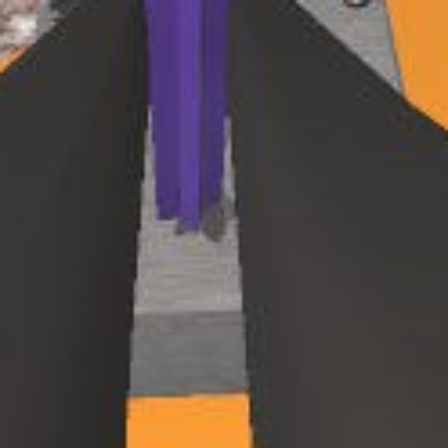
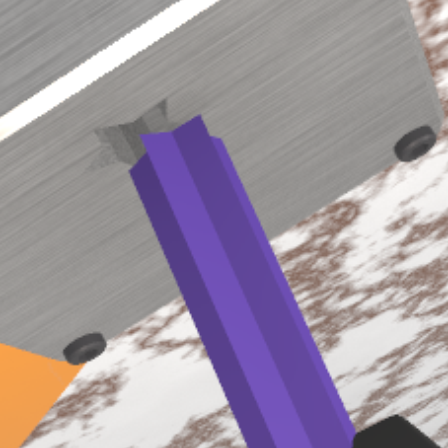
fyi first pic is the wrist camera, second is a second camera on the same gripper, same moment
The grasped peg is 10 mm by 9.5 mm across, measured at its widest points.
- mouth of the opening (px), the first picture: [207, 210]
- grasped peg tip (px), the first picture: [186, 200]
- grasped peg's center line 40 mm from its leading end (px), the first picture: [185, 44]
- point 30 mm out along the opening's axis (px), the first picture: [193, 89]
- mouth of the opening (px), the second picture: [136, 139]
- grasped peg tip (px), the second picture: [173, 146]
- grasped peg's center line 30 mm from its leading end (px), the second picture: [292, 412]
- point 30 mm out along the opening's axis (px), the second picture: [277, 395]
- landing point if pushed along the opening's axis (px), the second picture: [161, 124]
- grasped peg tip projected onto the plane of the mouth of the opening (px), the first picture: [187, 210]
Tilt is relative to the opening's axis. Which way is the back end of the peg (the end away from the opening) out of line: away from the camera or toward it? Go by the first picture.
Toward it
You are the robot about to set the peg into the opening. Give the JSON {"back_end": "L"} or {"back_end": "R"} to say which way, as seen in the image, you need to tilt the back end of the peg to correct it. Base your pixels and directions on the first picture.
{"back_end": "L"}
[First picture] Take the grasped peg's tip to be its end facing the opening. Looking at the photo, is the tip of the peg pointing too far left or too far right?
It's pointing too far left.
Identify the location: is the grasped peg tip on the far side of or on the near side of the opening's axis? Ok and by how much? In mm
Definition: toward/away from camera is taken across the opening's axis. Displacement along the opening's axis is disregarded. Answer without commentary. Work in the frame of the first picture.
far side, 0.4 mm
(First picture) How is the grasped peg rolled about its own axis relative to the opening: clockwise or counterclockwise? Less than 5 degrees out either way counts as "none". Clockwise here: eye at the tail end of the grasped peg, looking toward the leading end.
none
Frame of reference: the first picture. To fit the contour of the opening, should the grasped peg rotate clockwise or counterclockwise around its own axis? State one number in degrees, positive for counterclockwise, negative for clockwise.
0.0
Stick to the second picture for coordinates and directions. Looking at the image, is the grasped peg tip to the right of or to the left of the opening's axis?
right
